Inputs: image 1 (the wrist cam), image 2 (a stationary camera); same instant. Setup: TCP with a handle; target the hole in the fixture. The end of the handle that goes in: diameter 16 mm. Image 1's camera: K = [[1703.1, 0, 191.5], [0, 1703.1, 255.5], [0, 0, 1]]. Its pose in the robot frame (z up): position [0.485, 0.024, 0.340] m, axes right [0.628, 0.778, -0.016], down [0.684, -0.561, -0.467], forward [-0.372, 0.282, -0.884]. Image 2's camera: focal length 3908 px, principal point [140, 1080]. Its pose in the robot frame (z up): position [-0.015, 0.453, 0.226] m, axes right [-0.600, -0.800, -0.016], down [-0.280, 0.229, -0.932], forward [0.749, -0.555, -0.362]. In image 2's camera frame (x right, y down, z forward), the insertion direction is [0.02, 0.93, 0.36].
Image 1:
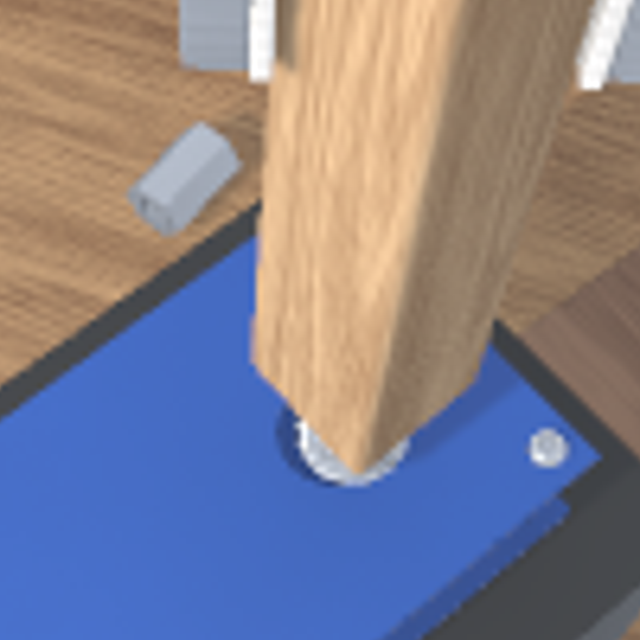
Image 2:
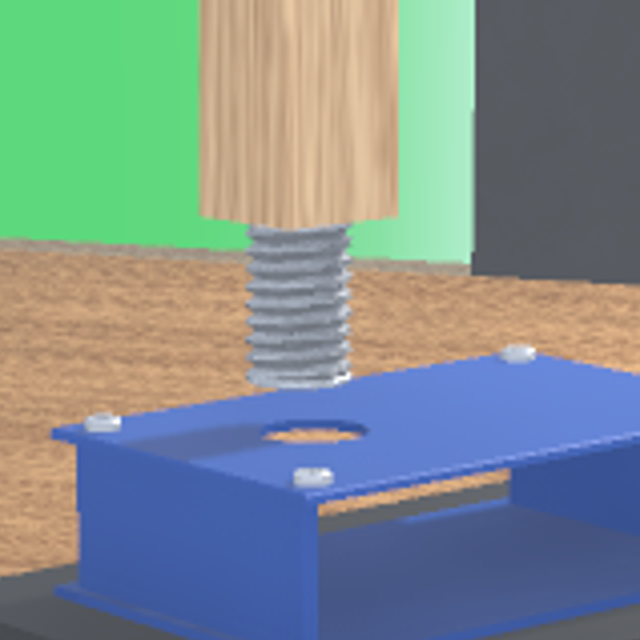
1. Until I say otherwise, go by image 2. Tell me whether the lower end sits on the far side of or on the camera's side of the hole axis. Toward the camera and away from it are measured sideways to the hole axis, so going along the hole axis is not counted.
Far side
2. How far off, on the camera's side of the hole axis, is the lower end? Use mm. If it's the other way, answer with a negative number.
-3
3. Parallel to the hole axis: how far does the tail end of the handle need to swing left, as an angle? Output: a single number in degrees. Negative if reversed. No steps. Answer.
0
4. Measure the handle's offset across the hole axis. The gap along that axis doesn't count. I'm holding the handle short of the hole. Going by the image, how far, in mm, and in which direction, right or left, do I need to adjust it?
2 mm, right
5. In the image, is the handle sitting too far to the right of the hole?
No
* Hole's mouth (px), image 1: [332, 432]
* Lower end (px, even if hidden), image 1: [351, 433]
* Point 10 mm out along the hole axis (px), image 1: [336, 405]
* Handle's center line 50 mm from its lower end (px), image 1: [380, 278]
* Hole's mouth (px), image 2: [313, 430]
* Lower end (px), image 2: [298, 381]
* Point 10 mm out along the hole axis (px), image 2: [313, 362]
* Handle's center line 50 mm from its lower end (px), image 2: [298, 29]
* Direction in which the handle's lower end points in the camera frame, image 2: [0.01, 0.94, 0.34]
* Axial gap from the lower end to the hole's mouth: 7 mm
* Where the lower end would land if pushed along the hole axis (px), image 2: [298, 426]
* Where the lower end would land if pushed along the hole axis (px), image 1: [348, 450]
